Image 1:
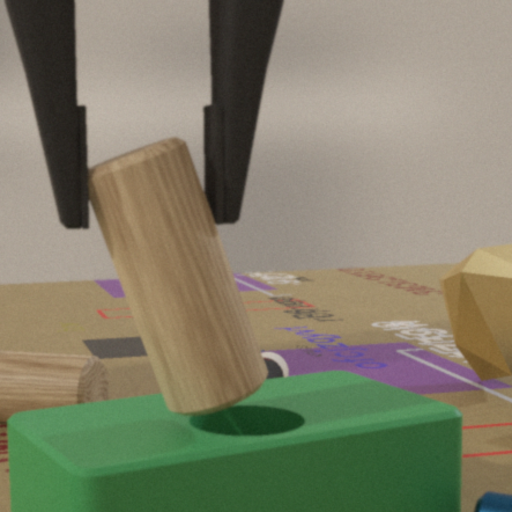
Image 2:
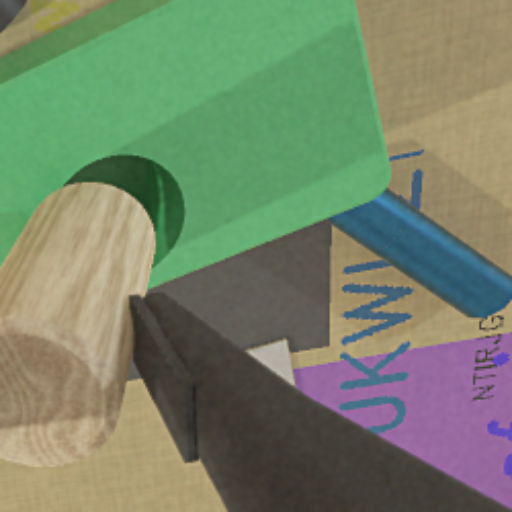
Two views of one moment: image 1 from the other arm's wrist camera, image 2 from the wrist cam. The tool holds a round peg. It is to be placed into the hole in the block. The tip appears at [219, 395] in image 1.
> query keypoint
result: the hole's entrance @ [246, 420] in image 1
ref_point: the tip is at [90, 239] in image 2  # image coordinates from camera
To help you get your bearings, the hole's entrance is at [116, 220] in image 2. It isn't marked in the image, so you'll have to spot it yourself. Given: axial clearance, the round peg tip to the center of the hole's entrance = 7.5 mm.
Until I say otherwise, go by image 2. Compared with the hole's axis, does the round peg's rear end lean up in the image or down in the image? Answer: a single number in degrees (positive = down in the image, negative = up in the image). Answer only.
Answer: 3

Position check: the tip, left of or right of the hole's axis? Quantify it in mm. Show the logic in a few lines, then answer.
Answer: Tip at [90, 239], hole at [116, 220]
Gap along the axis ≈ 7.5 mm
Pushed straight in, it lands at [84, 228]
Its miss has a component of 31.0 px left
Scale that way ≈ 4.23 px/mm
Offset = 31.0 / 4.23 = 7.3 mm
Answer: 7.3 mm left

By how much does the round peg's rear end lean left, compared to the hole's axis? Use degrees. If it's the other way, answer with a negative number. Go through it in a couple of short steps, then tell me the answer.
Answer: Tip at [90, 239]
50 mm back along its center line: [48, 343]
If it were straight, that would be at [146, 338]
The difference has a component of 92.7 px left
At about 5.74 px/mm, that's 92.7 / 5.74 = 16.1 mm
Its rear end leans asin(16.1 / 50) = 19° that way, so its tip points right
Answer: 19

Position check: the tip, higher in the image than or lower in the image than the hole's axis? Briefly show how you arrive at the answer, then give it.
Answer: Tip at [90, 239], hole at [116, 220]
Gap along the axis ≈ 7.5 mm
Pushed straight in, it lands at [84, 228]
Its miss has a component of 8.6 px down in the image
Scale that way ≈ 4.03 px/mm
Offset = 8.6 / 4.03 = 2.1 mm
Answer: lower

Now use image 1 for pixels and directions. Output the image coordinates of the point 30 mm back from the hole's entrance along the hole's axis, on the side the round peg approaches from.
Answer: [245, 311]

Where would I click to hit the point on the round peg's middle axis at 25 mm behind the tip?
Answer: [188, 310]

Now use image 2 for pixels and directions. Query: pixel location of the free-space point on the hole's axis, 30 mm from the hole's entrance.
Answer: [149, 267]

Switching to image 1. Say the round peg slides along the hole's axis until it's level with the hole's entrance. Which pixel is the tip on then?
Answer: [220, 422]
